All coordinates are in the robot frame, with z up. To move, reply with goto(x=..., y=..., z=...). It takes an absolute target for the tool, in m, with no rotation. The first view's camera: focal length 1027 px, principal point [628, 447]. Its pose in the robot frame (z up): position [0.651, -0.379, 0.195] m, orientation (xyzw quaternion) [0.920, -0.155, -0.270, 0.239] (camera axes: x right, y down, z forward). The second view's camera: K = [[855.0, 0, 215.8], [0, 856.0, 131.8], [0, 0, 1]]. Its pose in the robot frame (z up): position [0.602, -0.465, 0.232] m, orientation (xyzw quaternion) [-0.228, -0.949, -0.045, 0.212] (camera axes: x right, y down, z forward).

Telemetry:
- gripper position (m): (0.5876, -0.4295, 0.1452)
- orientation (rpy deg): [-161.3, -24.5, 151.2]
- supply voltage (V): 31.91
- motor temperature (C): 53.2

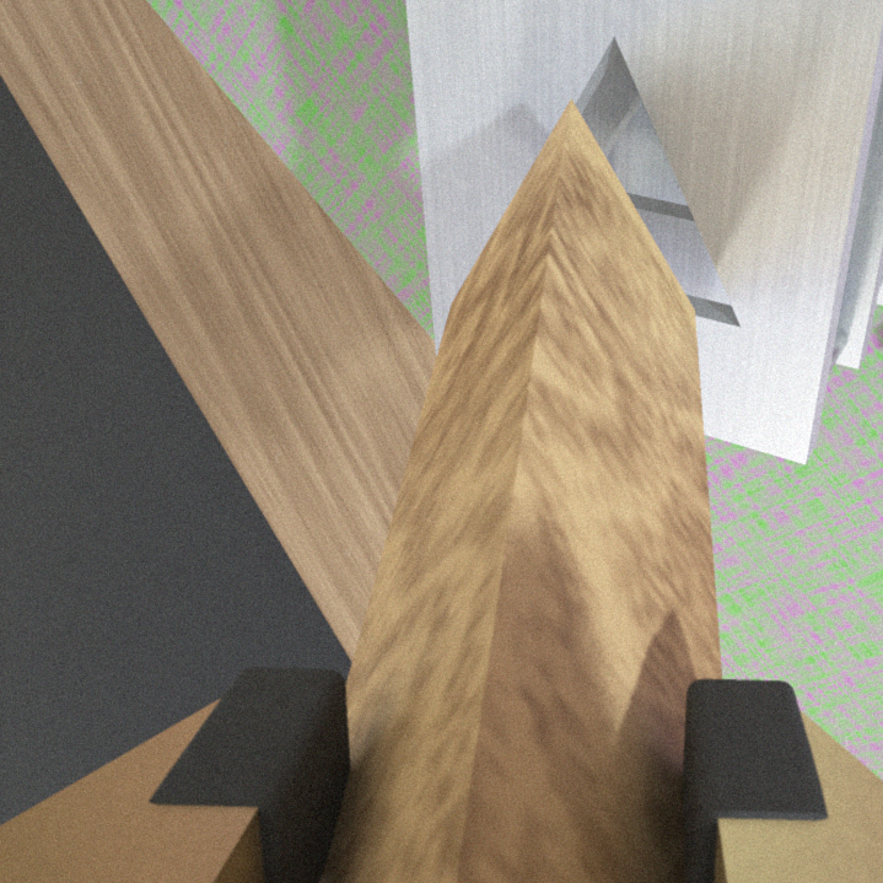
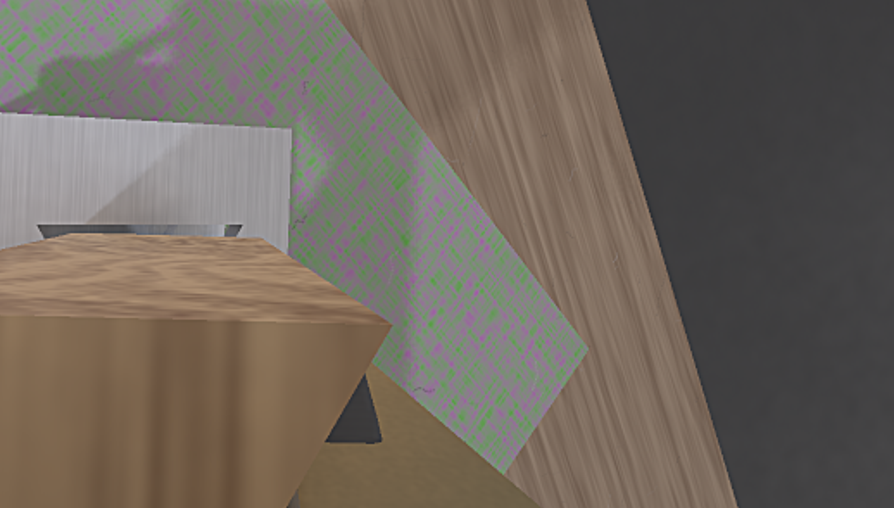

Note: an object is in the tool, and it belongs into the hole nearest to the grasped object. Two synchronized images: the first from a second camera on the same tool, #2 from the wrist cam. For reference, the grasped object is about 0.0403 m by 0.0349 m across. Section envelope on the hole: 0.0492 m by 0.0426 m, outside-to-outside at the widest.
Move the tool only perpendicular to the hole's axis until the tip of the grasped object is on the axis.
goto(x=0.5893, y=-0.4292, z=0.1452)
